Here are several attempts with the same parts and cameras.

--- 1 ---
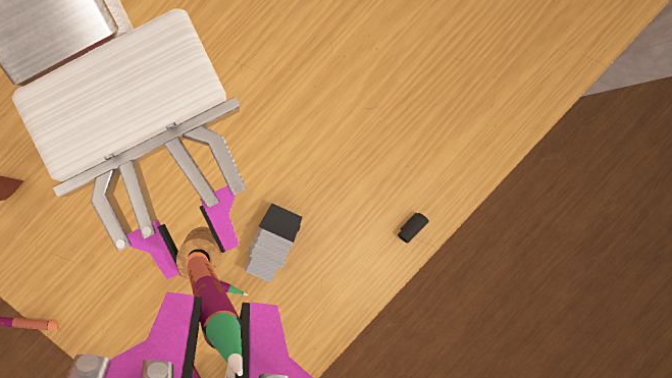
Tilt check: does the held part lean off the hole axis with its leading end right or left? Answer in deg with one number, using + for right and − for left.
-8
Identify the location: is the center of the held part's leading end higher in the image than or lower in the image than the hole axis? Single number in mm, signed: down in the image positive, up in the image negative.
-2
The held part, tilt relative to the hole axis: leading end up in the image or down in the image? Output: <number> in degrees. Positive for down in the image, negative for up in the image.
1
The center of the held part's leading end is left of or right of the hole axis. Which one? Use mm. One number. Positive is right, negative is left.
0
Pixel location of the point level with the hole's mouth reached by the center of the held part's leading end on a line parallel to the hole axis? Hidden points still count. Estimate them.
(198,255)
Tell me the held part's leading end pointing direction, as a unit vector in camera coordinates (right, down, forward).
[-0.14, -0.07, 0.99]

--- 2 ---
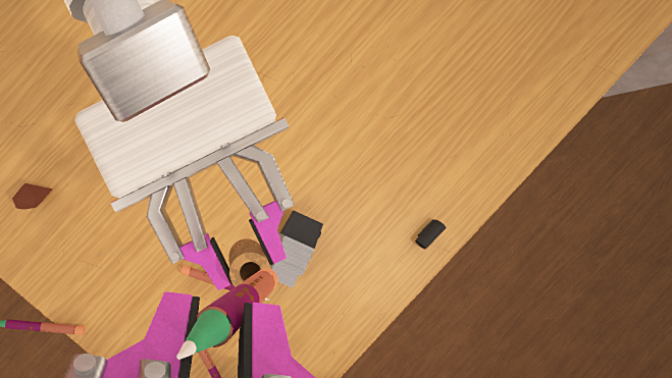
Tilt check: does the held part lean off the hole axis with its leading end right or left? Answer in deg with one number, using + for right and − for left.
14
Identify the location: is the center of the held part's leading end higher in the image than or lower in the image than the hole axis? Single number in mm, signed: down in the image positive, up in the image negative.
-4
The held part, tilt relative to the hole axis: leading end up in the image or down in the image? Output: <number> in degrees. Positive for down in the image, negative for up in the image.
7
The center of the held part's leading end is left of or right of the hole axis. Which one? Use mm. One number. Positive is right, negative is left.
6
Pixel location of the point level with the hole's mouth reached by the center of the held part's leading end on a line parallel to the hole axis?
(261,264)
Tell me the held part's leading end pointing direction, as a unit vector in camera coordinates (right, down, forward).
[0.25, 0.02, 0.97]

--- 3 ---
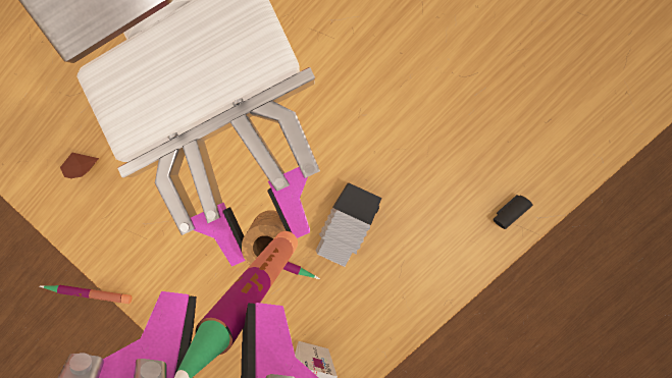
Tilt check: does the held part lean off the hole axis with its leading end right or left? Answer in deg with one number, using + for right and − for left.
10
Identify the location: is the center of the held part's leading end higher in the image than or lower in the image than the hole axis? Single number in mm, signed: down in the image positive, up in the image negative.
-4
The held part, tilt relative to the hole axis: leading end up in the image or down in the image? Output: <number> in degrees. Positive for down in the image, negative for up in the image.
-3
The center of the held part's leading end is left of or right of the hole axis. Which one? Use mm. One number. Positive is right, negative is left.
10
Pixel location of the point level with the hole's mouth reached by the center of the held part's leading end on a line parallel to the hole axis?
(286,240)
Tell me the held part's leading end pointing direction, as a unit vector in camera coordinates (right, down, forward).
[0.34, -0.21, 0.92]

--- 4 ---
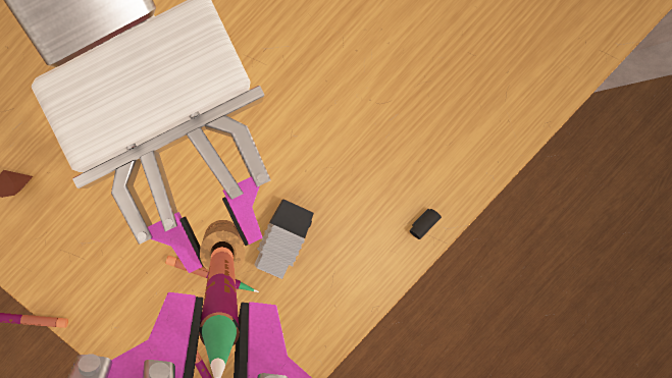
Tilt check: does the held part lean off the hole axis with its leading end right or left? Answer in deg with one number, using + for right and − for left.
0
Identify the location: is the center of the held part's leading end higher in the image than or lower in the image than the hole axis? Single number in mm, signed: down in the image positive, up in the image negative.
0
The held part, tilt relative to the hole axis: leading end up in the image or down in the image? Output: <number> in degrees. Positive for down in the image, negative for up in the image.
0
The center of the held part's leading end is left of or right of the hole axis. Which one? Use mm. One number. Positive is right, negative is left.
0
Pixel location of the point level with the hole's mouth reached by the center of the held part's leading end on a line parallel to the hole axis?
(222,253)
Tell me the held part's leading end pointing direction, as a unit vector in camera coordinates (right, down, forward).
[0.00, -0.10, 0.99]

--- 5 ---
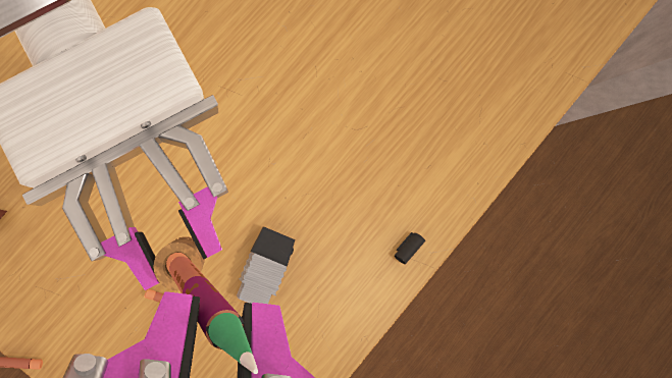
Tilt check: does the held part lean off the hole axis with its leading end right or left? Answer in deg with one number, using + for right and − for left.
-14
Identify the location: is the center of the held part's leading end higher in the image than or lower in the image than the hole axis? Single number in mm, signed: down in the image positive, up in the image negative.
-2
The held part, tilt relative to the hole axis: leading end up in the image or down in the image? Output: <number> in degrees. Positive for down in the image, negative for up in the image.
-4
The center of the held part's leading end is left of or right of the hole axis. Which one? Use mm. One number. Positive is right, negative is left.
0
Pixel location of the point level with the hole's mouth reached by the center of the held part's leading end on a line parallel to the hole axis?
(177,262)
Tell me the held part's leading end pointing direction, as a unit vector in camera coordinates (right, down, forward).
[-0.24, -0.07, 0.97]

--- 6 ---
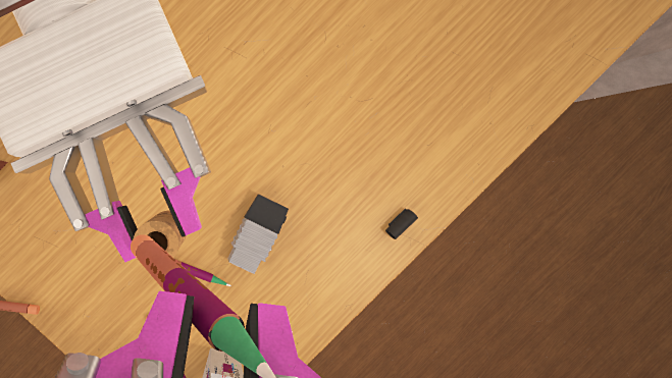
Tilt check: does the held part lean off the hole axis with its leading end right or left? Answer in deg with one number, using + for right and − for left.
-26
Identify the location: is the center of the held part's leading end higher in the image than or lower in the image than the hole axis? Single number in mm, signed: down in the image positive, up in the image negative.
-2
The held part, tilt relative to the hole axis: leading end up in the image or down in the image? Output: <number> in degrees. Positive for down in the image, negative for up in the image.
-4
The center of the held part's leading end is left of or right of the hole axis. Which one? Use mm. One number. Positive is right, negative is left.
-3
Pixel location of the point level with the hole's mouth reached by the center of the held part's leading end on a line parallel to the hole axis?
(148,238)
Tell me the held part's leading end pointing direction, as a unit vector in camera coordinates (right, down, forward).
[-0.42, -0.18, 0.89]

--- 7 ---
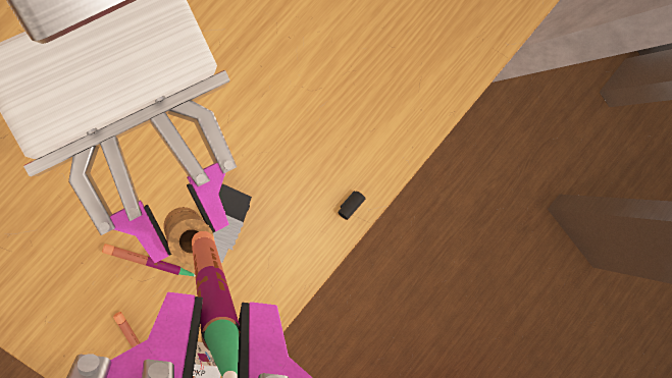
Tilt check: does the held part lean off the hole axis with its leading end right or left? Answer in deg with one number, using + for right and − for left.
5
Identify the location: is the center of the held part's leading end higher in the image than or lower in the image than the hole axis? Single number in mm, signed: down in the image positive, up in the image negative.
-2
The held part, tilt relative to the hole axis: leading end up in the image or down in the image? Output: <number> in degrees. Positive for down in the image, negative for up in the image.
-3
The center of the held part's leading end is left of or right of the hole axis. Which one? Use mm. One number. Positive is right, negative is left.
4
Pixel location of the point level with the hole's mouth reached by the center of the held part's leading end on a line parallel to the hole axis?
(200,237)
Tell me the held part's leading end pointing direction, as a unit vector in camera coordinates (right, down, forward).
[-0.10, -0.20, 0.97]

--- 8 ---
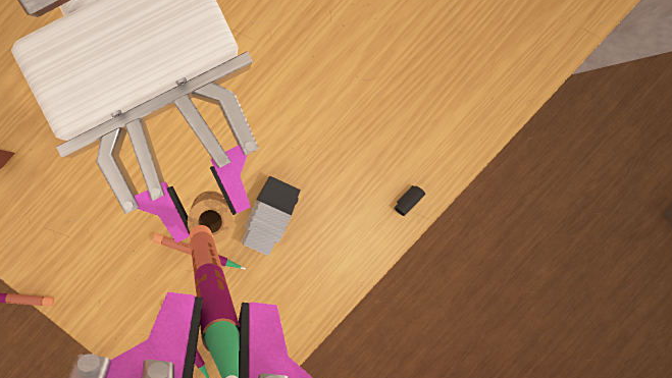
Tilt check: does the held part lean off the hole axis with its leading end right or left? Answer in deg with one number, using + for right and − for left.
-5
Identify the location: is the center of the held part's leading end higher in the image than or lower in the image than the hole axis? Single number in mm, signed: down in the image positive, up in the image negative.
4
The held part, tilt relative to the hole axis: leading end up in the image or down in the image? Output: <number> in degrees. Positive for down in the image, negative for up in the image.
-6
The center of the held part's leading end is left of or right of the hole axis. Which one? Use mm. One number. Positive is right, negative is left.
-4
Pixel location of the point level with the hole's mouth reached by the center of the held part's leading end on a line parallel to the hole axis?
(201,230)
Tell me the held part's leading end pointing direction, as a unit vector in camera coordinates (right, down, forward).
[-0.12, -0.23, 0.97]
